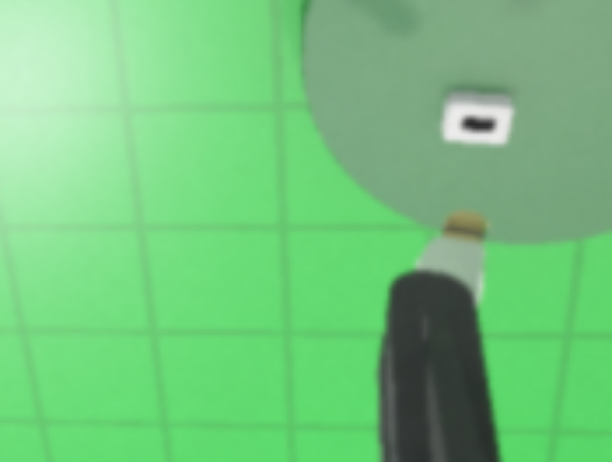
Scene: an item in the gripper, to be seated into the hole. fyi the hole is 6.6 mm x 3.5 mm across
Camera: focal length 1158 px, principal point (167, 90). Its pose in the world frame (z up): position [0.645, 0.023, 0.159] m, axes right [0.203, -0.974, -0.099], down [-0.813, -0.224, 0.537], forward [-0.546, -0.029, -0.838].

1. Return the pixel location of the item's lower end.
(469, 216)

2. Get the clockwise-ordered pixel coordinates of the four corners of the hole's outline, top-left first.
(461, 115), (498, 117), (495, 133), (458, 131)

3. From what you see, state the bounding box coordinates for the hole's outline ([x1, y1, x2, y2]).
[458, 115, 498, 133]

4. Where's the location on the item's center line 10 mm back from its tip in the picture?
(459, 248)

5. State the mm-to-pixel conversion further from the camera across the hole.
4.5

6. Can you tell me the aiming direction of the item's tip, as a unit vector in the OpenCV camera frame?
[0.38, -0.39, 0.84]

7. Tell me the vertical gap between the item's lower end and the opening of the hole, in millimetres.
28.8

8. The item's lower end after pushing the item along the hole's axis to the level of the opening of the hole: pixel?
(450, 117)

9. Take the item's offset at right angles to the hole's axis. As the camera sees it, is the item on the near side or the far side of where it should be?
the near side

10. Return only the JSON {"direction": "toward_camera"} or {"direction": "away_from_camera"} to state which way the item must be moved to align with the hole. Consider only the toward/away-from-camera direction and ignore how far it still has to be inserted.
{"direction": "away_from_camera"}

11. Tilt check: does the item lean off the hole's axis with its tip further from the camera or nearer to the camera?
further

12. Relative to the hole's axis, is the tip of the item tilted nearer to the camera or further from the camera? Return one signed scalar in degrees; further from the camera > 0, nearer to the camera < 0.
12.3

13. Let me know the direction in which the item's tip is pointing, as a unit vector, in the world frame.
[-0.07, -0.31, -0.95]

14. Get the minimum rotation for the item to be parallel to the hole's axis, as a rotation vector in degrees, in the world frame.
[18, -4, 0]

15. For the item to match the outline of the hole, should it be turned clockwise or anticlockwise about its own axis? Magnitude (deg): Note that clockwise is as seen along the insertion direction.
Unclear from this view: somewhere between 27.0° clockwise and 3.0° anticlockwise. I'd look again from closer, or from another side.

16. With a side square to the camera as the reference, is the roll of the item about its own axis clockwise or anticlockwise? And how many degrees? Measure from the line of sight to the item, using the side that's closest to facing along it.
Can't tell exactly from this view: probably between 7.0° anticlockwise and 37.0° anticlockwise. A closer look or another angle would help.

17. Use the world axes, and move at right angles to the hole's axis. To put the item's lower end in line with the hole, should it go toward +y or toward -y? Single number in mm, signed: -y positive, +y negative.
5.3

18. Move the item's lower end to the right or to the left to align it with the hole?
right

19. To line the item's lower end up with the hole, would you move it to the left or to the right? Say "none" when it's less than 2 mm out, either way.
right

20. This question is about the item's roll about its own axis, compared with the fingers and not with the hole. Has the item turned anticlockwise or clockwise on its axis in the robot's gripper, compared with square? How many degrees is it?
Can't tell exactly from this view: probably between 12.0° clockwise and 18.0° anticlockwise. A closer look or another angle would help.

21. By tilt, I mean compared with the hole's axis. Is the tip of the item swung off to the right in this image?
Yes.
